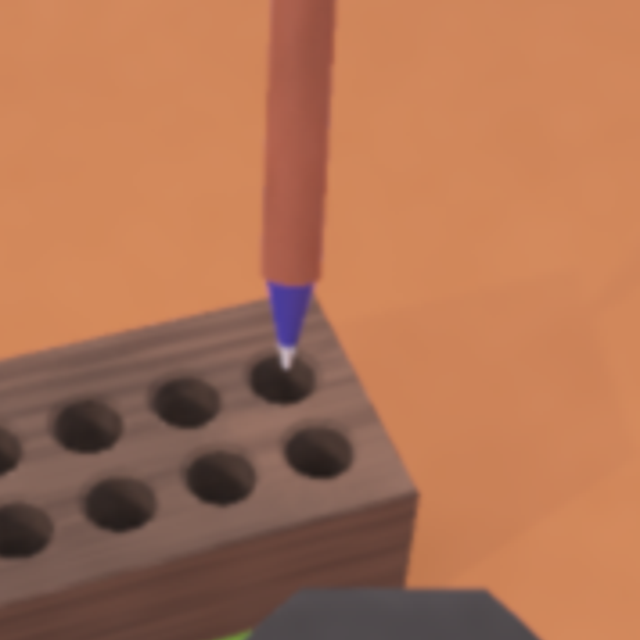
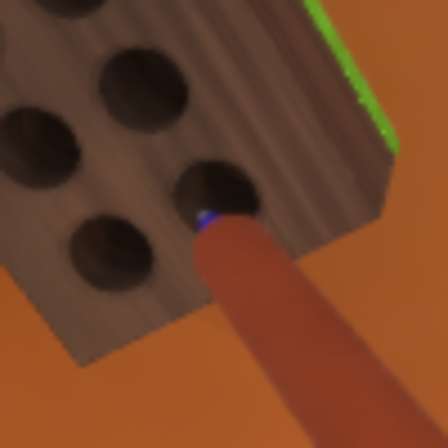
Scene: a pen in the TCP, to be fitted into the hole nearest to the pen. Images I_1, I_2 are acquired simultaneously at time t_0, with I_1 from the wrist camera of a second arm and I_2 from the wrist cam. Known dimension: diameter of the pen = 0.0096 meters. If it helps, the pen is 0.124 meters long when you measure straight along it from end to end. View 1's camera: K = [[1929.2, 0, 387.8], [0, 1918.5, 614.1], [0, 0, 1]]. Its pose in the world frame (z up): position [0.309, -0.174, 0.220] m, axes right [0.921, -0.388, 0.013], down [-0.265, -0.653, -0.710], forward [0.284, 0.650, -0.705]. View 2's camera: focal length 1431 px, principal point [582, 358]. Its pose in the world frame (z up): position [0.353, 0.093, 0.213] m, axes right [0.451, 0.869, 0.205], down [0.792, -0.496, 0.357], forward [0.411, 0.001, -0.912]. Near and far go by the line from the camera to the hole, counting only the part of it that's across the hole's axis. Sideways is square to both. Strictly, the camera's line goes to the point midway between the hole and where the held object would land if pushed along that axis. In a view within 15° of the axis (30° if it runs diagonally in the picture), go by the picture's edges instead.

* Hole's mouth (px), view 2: [214, 203]
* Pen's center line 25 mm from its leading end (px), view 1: [293, 218]
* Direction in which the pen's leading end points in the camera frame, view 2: [-0.44, -0.36, 0.82]
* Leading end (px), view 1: [286, 367]
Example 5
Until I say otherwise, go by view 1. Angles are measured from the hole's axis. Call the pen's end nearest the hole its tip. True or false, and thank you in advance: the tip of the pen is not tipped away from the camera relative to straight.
True
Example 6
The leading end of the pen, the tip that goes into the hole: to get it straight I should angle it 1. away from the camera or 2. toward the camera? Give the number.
1
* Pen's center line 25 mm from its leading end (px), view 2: [251, 277]
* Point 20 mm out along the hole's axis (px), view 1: [288, 287]
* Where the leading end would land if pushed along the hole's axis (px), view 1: [285, 380]
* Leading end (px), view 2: [203, 215]
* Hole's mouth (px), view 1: [283, 375]
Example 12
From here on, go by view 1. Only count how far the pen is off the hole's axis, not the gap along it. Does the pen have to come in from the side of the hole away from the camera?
No
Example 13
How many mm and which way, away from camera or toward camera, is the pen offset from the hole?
0.9 mm toward the camera.
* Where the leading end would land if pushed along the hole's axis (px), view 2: [208, 207]
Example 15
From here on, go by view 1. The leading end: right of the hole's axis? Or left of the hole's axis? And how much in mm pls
0.5 mm right
